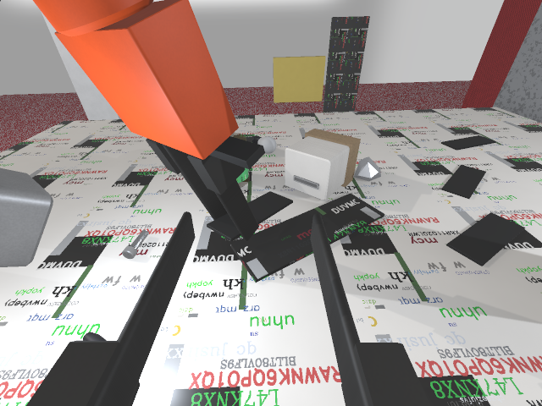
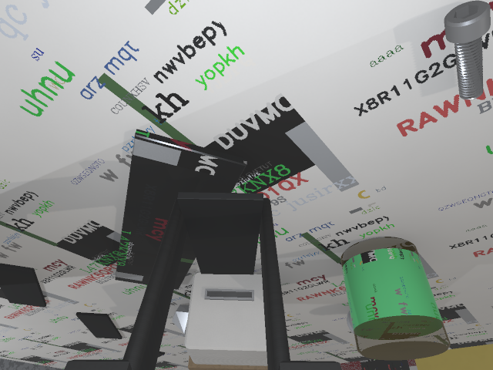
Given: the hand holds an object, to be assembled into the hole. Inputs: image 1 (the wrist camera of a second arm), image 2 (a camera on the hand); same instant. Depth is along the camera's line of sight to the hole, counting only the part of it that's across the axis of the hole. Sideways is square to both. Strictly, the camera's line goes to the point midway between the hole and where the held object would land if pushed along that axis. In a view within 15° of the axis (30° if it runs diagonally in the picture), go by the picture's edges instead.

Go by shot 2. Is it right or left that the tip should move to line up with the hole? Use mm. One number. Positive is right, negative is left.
0.6
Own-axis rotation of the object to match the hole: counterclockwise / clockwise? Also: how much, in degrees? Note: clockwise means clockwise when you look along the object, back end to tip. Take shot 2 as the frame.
1° clockwise
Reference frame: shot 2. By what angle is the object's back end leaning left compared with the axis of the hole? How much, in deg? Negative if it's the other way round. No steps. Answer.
1
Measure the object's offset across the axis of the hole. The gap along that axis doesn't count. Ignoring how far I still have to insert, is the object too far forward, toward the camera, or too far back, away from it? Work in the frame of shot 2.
It's too far forward.
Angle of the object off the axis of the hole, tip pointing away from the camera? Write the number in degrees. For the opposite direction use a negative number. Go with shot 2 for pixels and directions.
7
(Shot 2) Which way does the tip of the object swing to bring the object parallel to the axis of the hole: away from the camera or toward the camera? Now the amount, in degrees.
7° toward
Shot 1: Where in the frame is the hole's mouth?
[305, 182]
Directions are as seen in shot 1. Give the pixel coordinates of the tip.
[281, 196]
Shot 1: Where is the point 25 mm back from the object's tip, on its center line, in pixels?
[267, 204]
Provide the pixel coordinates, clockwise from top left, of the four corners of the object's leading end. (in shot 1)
[270, 191], [293, 200], [293, 202], [270, 193]
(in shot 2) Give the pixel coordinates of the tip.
[227, 272]
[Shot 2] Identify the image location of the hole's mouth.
[229, 294]
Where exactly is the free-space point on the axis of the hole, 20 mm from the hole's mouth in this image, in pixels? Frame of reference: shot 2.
[229, 284]
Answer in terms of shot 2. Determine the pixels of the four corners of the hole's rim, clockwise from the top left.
[207, 290], [252, 292], [251, 297], [206, 296]
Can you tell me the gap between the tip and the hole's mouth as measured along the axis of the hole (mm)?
52.8
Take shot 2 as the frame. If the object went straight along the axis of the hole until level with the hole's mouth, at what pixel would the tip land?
[229, 301]
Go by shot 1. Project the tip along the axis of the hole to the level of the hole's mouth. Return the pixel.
[305, 178]
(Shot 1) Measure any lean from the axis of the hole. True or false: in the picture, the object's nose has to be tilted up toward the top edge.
True
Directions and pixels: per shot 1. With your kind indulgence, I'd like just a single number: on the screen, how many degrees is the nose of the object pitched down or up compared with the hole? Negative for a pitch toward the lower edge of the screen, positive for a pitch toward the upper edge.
-5°
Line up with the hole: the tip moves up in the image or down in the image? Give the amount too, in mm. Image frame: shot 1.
3.7 mm down
